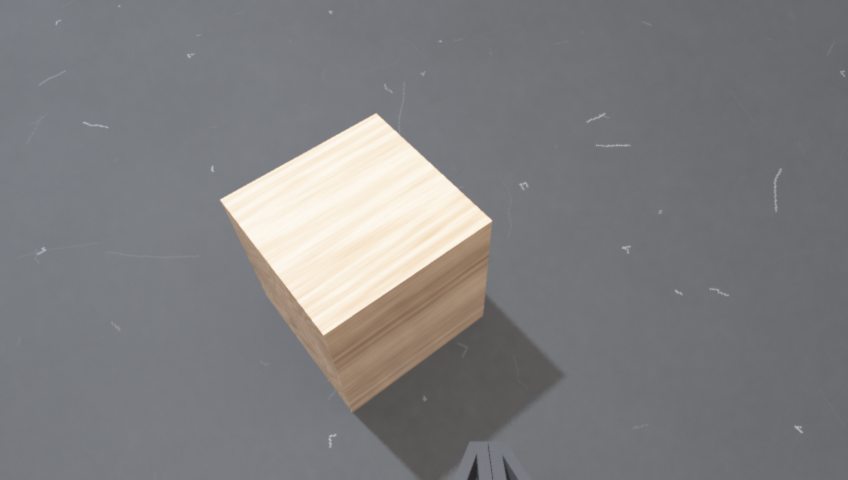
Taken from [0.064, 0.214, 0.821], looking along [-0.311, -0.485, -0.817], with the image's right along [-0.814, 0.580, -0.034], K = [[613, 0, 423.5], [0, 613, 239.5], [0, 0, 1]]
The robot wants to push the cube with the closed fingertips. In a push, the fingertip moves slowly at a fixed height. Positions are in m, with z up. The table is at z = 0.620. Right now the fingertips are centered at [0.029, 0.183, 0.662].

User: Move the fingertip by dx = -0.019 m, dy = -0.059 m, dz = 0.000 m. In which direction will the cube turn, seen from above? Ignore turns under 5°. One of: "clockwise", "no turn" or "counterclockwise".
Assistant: counterclockwise
